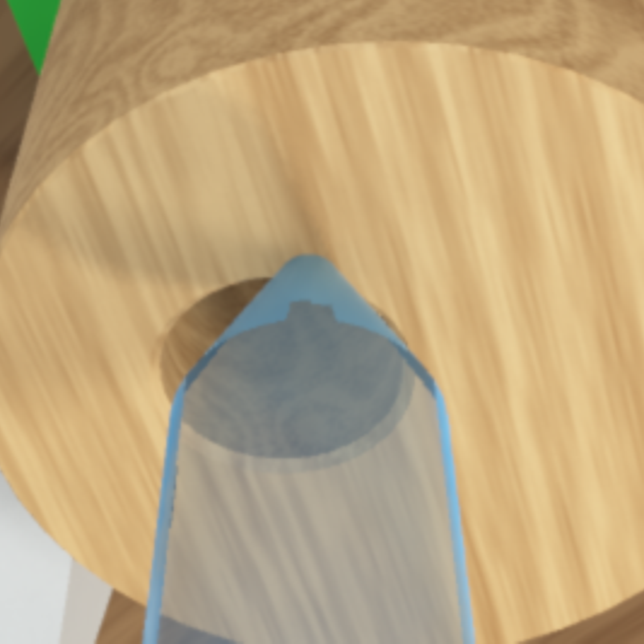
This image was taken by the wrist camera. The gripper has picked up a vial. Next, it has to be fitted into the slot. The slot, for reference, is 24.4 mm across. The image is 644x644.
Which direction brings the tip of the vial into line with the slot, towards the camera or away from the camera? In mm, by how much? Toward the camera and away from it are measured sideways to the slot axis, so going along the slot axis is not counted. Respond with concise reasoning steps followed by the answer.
Tip at (308,279), slot at (281,378)
Gap along the axis ≈ 0.4 mm
Pushed straight in, it lands at (308,276)
Its miss has a component of 102.4 px towards the camera
Scale that way ≈ 7.79 px/mm
Offset = 102.4 / 7.79 = 13.1 mm
=> Away, 13.1 mm
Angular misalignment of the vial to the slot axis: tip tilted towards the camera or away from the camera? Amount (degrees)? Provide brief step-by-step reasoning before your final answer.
Tip at (308,279)
30 mm back along its center line: (308,514)
If it were straight, that would be at (307,536)
The difference has a component of 21.2 px towards the camera
At about 8.96 px/mm, that's 21.2 / 8.96 = 2.4 mm
Its rear end leans asin(2.4 / 30) = 5° that way, so its tip points away from the camera
=> Away, 5°
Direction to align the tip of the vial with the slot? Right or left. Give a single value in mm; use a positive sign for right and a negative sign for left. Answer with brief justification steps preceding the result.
Tip at (308,279), slot at (281,378)
Gap along the axis ≈ 0.4 mm
Pushed straight in, it lands at (308,276)
Its miss has a component of 25.6 px right
Scale that way ≈ 10.29 px/mm
Offset = 25.6 / 10.29 = 2.5 mm
=> -2.5
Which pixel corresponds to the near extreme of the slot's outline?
(282,284)
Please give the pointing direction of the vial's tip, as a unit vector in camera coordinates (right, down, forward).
[0.00, -0.41, 0.91]
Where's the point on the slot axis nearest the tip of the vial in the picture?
(281,381)
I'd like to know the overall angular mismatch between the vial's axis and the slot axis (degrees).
5°
